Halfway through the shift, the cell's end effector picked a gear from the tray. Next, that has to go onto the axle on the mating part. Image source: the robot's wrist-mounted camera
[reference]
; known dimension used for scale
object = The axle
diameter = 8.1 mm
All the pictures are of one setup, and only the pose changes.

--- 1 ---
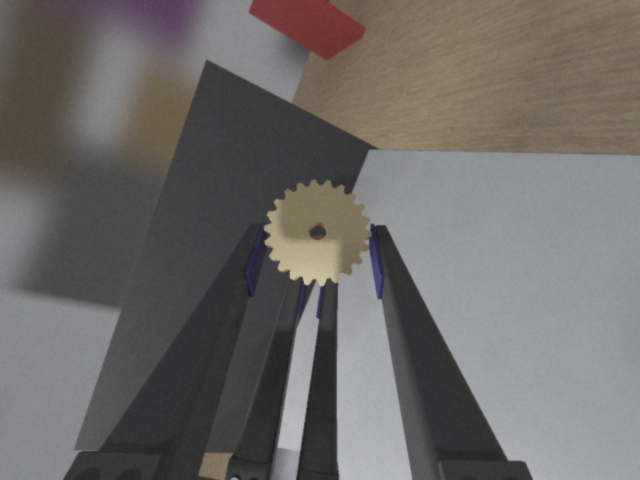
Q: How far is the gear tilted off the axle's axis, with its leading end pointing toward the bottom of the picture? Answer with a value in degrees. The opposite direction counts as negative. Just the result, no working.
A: 0.0
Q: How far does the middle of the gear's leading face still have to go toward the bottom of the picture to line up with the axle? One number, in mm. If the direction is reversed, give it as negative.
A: 1.6
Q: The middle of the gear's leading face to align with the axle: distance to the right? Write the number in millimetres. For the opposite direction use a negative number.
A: 0.0
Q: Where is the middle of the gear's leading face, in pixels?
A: x=318, y=234

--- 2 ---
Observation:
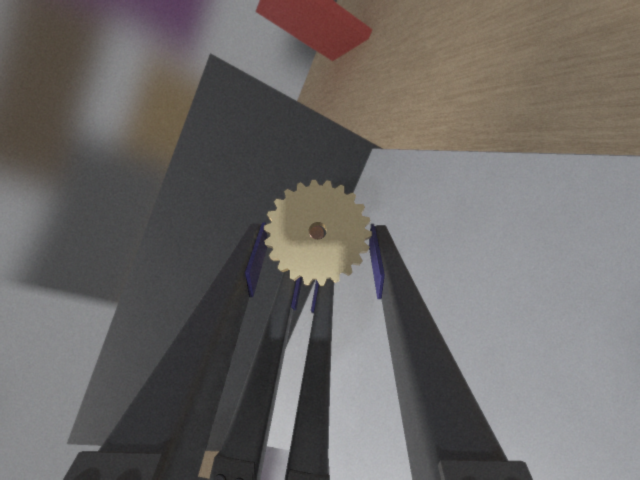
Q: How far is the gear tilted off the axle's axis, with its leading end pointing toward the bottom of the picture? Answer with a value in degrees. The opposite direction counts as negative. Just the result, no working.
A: 0.8
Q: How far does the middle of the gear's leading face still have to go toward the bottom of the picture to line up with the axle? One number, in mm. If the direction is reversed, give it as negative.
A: -1.5
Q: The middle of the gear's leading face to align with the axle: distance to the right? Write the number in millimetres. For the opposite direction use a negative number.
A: -1.5
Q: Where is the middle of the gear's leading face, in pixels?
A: x=318, y=234

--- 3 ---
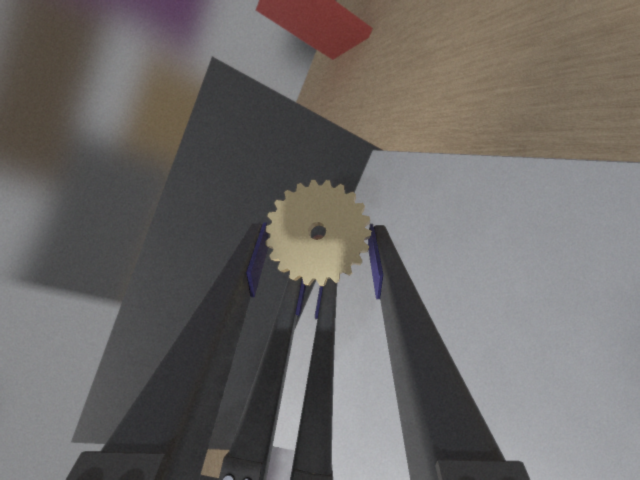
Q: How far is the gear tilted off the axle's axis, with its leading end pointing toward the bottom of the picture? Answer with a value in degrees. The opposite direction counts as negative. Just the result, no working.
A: 0.9
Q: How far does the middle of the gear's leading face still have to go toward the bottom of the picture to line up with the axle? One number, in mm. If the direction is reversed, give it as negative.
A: 2.2
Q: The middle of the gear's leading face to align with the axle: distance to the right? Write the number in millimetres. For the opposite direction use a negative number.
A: -0.4
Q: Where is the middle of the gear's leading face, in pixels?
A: x=319, y=234

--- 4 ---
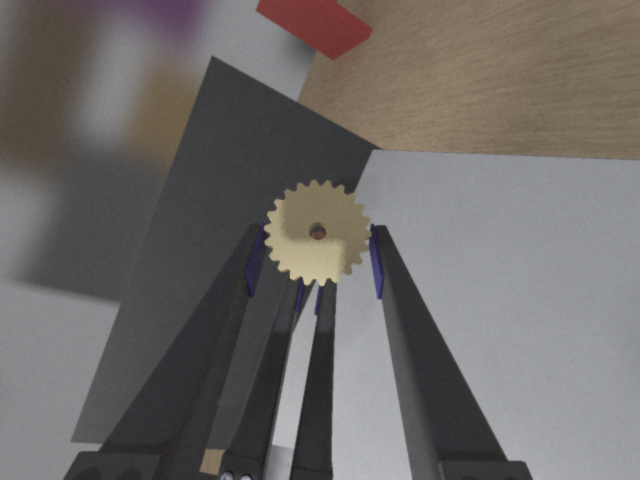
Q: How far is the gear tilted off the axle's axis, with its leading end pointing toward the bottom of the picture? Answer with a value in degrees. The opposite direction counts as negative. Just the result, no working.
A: 0.0
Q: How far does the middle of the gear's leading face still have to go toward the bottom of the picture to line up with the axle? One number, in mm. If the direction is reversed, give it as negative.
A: 0.0
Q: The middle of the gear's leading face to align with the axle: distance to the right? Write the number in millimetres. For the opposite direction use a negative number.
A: 0.0
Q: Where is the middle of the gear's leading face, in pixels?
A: x=318, y=234

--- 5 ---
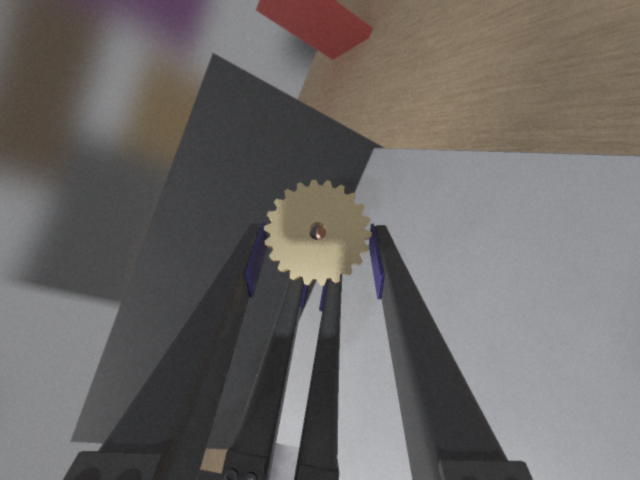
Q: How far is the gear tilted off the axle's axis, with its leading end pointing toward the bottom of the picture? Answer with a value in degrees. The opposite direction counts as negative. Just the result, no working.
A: 0.0
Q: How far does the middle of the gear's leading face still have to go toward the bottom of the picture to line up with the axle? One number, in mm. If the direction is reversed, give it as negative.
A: -2.3
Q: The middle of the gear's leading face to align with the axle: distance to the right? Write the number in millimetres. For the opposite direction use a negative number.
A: 2.6
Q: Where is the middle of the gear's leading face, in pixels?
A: x=318, y=234

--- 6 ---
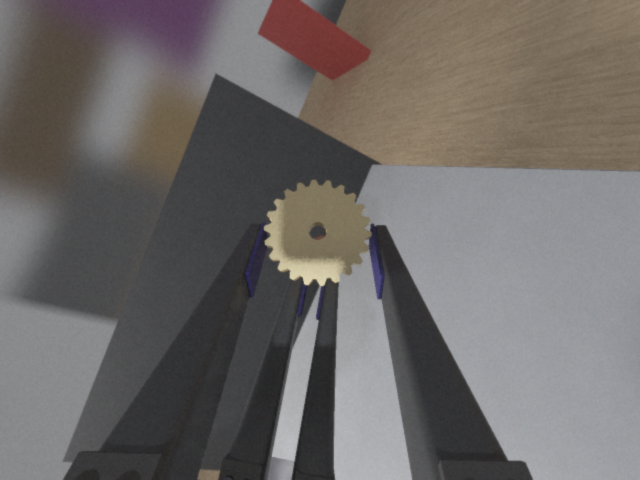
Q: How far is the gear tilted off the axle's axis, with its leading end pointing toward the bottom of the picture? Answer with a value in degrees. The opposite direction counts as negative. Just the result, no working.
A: -2.9
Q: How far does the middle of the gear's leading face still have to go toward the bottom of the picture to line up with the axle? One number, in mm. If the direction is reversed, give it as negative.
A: 1.0
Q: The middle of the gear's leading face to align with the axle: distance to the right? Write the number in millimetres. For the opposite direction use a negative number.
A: 0.8
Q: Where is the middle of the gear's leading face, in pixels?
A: x=318, y=234

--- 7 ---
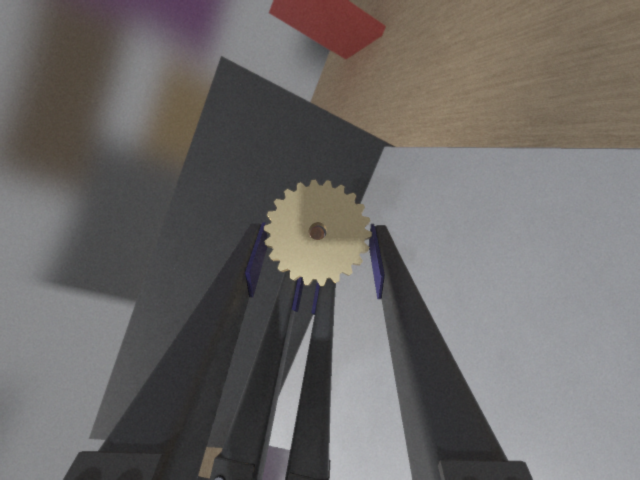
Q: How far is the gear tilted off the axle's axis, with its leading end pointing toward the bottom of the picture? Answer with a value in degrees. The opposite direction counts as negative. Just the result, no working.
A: 0.0
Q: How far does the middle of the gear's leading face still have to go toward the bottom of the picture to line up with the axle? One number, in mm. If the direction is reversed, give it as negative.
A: -0.6
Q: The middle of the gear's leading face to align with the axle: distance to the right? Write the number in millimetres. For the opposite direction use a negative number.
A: -1.4
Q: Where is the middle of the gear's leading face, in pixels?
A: x=318, y=234

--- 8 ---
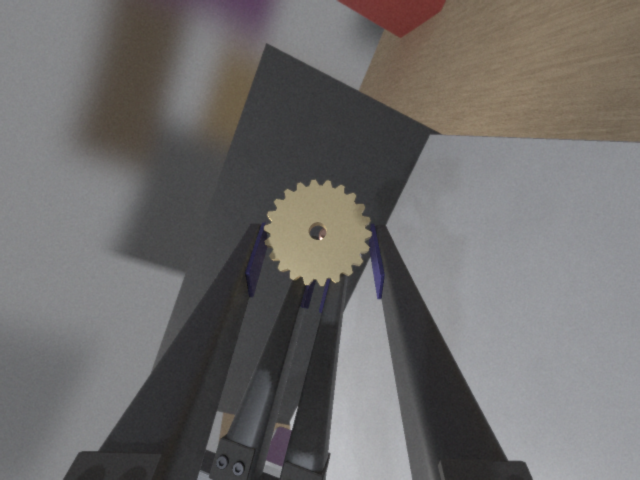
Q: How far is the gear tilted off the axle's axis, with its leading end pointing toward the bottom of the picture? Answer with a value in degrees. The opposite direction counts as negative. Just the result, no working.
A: 2.2
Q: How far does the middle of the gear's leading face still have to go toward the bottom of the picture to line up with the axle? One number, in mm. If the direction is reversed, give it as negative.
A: -0.3
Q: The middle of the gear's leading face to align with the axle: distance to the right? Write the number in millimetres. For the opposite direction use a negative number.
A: 3.2
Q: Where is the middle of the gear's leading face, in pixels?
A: x=318, y=234
